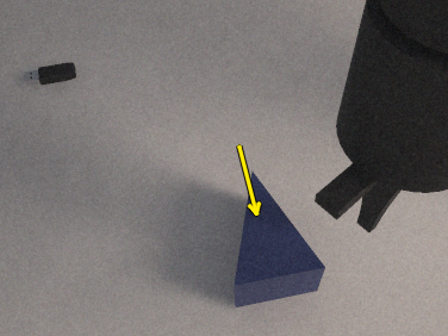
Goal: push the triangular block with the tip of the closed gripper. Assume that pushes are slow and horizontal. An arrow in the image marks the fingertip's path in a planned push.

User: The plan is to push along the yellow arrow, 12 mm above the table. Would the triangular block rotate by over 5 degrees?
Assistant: No
